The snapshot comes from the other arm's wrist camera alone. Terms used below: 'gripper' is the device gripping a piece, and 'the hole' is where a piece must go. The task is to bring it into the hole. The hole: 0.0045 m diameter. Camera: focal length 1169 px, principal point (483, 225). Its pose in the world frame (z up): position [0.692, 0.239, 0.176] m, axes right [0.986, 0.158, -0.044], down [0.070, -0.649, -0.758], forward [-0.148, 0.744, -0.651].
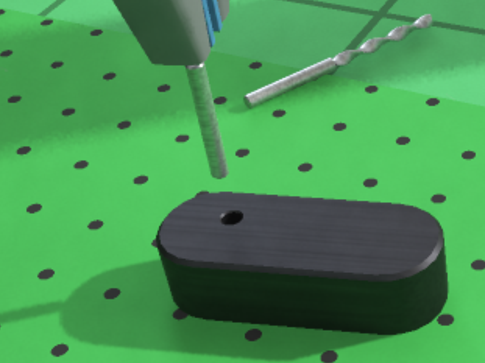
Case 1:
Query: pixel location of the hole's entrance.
(231, 217)

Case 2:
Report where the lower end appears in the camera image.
(220, 174)

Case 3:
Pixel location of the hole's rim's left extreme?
(221, 219)

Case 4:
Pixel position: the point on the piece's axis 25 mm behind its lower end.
(196, 73)

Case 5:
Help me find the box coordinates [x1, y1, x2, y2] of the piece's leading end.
[211, 169, 229, 180]

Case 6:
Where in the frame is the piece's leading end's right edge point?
(229, 172)

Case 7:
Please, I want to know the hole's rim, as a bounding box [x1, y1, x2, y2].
[221, 210, 241, 224]

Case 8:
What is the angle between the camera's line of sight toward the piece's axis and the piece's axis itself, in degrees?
54°

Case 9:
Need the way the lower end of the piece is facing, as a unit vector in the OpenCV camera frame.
[0.04, 0.76, 0.64]

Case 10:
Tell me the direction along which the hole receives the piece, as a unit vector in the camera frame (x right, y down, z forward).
[0.04, 0.76, 0.65]

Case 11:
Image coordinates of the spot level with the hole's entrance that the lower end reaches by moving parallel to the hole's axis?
(229, 211)

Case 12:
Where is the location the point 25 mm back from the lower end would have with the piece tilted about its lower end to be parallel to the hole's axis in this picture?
(196, 74)

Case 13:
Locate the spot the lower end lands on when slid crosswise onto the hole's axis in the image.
(222, 180)

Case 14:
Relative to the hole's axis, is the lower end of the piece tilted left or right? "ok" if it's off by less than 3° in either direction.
ok

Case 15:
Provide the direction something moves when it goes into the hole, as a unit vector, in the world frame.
[0.00, 0.00, -1.00]

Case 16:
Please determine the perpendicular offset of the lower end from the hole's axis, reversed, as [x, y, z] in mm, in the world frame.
[1.2, -2.0, 0.0]

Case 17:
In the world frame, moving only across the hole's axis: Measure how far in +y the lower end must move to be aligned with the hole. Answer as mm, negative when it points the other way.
-2.0

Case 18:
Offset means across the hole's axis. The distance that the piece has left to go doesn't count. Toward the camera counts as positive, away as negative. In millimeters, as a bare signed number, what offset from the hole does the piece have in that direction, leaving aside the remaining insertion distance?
-2.3

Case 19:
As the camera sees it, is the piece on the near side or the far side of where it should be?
the far side

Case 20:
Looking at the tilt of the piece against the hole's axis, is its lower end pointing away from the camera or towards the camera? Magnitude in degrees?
0°

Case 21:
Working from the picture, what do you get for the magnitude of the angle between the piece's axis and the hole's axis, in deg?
1°
